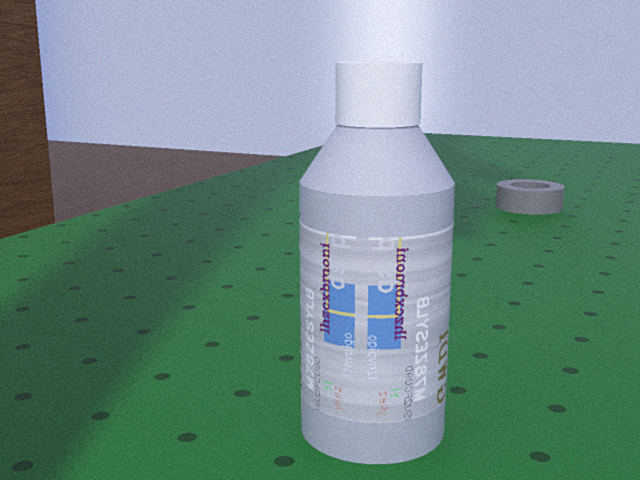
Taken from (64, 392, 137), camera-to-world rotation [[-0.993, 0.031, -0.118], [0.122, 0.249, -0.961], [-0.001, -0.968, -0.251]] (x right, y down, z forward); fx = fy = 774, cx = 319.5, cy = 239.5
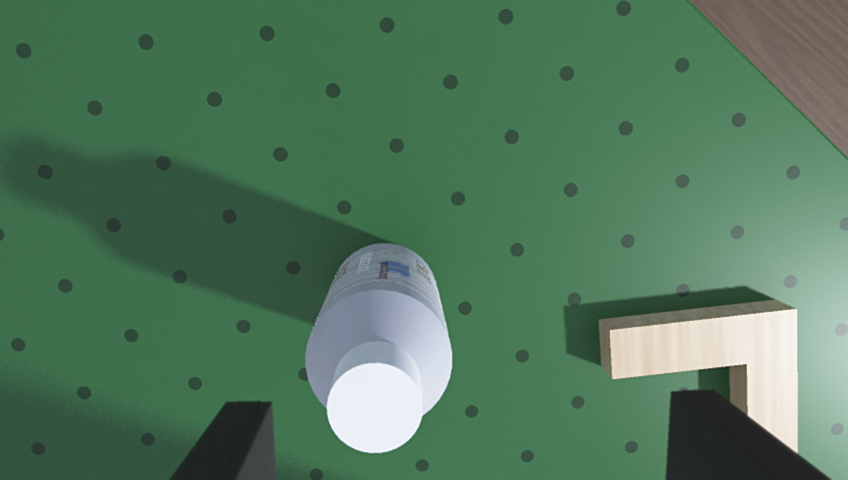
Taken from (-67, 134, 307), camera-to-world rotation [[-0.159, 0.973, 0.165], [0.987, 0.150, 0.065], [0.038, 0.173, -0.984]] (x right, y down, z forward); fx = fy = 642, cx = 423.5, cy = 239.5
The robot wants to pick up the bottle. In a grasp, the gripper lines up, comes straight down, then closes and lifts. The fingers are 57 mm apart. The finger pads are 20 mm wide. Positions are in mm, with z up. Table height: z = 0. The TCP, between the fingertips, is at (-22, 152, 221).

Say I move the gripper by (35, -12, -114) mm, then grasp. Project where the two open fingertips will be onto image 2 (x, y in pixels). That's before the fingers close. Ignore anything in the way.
(291, 378) and (465, 374)

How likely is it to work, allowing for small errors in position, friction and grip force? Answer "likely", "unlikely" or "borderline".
likely
